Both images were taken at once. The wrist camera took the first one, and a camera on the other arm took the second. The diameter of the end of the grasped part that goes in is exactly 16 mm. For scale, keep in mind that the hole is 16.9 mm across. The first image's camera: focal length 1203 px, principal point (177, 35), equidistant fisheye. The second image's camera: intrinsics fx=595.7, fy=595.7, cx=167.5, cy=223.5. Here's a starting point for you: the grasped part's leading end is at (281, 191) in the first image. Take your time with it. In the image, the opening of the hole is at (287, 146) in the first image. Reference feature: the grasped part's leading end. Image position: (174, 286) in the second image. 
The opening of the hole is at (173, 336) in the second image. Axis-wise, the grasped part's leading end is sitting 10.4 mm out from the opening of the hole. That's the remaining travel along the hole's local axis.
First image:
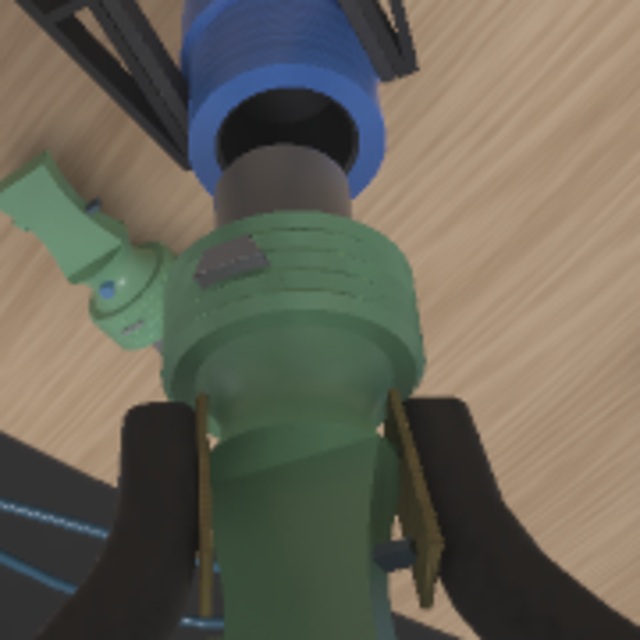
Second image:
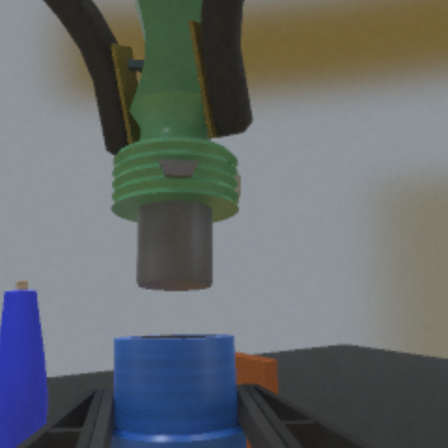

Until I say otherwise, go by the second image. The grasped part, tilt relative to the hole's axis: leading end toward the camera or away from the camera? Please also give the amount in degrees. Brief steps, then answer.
If it were straight, the grasped part would be seen about 92° from end-on
It's seen about 98° from end-on
Its back end leans 98 - 92 = 6° away from the camera, so its leading end points toward the camera
=> Toward, 6°

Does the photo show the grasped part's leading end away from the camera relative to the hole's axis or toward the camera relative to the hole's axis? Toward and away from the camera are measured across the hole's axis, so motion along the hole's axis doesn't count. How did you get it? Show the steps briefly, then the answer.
The second image: leading end at (174, 286), hole at (173, 336)
The first image: leading end at (281, 191), hole at (287, 146)
Let g be the gap along the axis, d the offset away from the second image's camera, and s the offset to the right in the second image
s ≈ 0.5 mm
In the second image it looks 10.3 mm out along the axis: 1.0 g + 0.04 d = 10.3
In the first image it looks 5.2 mm out along the axis: 0.61 g + 0.74 d + 0.28 s = 5.2
Solving: g = 10.4 mm, d = -1.7 mm
=> Toward
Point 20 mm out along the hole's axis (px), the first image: (295, 254)
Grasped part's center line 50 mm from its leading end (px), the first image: (305, 575)
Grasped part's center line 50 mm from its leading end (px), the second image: (175, 68)
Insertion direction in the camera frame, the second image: [0.03, 0.99, -0.15]
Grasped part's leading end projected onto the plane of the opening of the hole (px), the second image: (176, 337)
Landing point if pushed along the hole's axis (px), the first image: (278, 137)

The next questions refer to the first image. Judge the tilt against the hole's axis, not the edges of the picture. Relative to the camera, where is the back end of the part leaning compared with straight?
Away from the camera

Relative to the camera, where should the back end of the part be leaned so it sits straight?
Toward the camera
